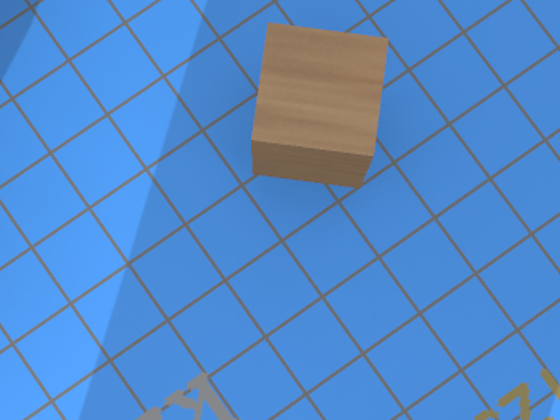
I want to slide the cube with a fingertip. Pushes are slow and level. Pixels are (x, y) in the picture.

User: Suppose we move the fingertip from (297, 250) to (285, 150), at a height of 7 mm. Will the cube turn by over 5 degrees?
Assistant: Yes.
